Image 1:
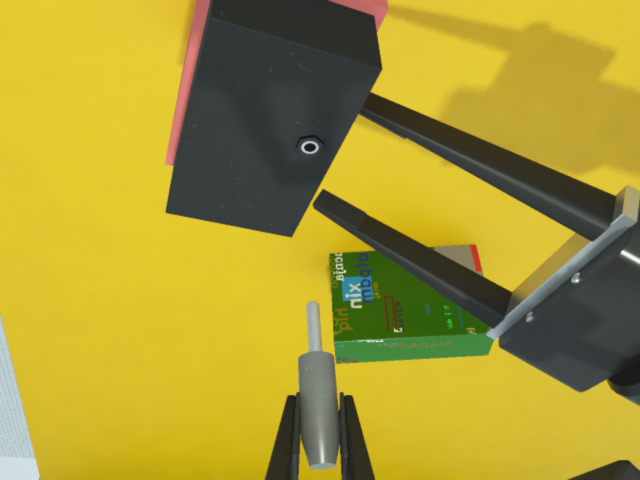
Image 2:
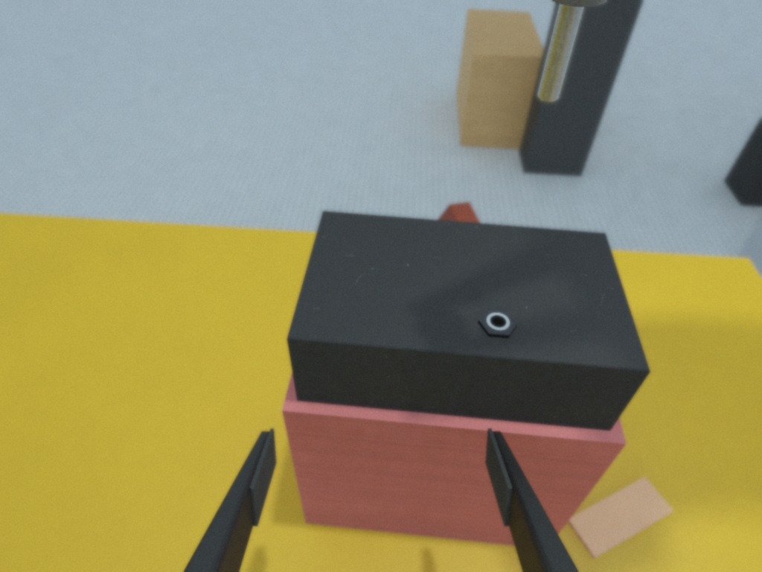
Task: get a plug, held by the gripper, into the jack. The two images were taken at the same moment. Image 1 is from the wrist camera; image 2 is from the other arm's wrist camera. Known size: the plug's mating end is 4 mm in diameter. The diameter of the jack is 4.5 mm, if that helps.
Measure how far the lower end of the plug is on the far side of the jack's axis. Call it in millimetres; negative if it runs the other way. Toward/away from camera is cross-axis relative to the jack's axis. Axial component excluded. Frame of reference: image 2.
-1
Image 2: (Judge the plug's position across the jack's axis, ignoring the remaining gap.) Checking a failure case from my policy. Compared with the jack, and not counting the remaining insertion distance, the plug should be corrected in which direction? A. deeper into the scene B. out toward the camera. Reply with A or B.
A
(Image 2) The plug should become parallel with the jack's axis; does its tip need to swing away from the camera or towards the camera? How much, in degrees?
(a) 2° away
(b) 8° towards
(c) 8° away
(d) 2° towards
d
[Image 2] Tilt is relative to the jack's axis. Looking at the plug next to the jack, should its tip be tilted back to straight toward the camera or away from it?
Its tip should be tilted back toward the camera.
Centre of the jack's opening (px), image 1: (309, 147)
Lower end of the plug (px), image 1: (312, 303)
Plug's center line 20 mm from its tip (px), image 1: (316, 365)
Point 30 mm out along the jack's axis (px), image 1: (311, 210)
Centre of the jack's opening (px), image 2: (498, 321)
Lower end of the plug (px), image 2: (547, 98)
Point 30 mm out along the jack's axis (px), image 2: (521, 238)
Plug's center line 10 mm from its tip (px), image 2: (561, 44)
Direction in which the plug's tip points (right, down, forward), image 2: [-0.01, 0.67, 0.74]
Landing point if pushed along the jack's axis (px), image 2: (488, 322)
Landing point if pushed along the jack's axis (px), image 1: (308, 152)
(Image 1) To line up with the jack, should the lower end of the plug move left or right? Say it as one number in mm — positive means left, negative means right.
0
